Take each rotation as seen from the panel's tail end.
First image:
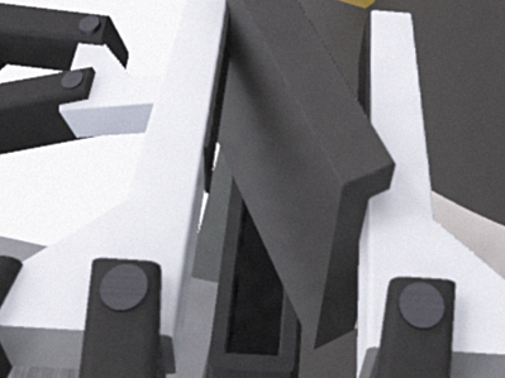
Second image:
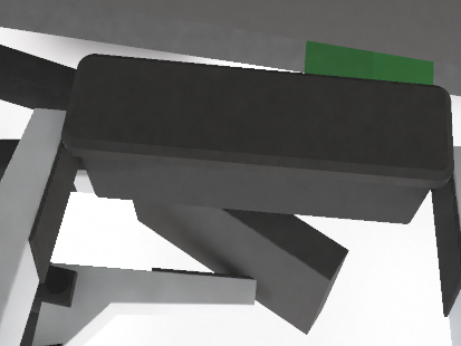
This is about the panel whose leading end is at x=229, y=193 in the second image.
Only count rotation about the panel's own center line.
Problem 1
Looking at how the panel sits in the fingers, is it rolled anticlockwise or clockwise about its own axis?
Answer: anticlockwise
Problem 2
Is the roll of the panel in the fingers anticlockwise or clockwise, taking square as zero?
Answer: anticlockwise
